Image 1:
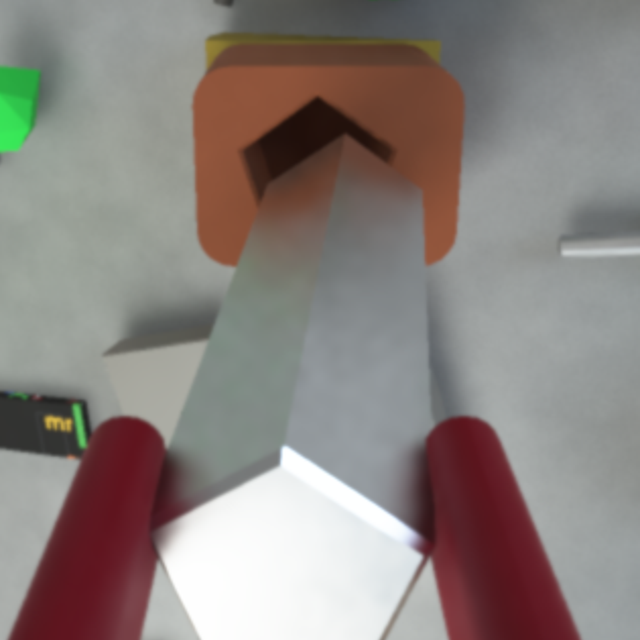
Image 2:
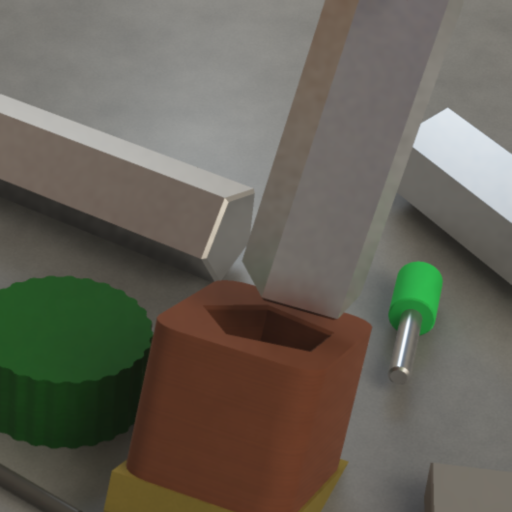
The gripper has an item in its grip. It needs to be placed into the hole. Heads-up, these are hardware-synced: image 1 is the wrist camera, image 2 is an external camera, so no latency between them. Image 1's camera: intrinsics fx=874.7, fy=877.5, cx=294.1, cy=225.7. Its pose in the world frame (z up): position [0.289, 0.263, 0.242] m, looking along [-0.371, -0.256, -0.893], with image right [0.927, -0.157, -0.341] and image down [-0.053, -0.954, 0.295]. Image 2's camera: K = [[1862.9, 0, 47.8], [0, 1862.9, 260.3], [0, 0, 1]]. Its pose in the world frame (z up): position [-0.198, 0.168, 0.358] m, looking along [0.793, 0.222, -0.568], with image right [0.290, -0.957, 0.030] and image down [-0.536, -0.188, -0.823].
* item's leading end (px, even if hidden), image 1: (344, 207)
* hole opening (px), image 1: (317, 174)
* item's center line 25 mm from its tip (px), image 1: (336, 258)
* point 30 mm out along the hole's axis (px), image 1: (320, 213)
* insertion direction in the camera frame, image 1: [0.00, -0.31, 0.95]
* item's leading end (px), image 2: (299, 289)
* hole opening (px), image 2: (268, 325)
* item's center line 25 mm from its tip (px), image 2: (326, 209)
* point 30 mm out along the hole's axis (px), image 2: (292, 222)
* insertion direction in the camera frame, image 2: [-0.18, 0.94, 0.28]
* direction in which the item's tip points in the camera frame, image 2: [-0.24, 0.88, 0.42]
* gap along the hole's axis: 10.6 mm
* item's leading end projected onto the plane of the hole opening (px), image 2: (291, 325)
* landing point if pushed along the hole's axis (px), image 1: (341, 194)
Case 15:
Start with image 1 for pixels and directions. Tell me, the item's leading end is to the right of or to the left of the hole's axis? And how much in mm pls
5.1 mm right
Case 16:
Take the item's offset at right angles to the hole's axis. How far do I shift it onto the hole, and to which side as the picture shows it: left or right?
5.1 mm to the left
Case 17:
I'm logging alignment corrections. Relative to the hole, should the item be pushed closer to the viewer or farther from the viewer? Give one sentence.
It should be pushed closer to the viewer.
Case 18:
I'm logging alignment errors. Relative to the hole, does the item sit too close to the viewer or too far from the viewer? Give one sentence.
It sits too far from the viewer.
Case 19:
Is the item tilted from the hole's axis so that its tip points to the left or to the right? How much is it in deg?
8° right
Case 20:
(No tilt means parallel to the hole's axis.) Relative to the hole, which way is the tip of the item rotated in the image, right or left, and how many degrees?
Right, 8 degrees
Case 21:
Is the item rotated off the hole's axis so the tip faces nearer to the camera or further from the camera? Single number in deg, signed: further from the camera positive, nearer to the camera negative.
-6
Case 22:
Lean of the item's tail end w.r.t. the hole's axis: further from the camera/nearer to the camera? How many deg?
6° further
